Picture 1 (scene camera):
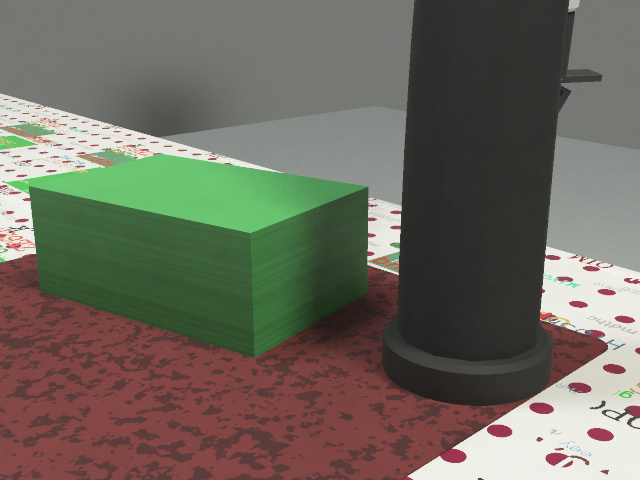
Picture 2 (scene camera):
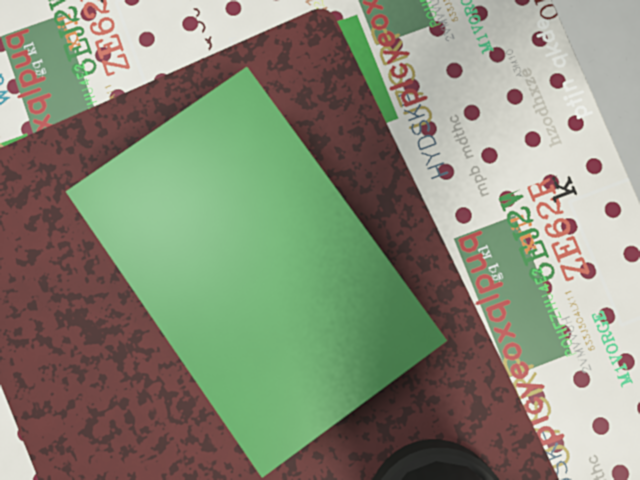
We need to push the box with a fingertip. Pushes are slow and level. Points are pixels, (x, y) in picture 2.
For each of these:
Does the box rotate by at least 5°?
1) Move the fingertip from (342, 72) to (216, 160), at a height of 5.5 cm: Yes
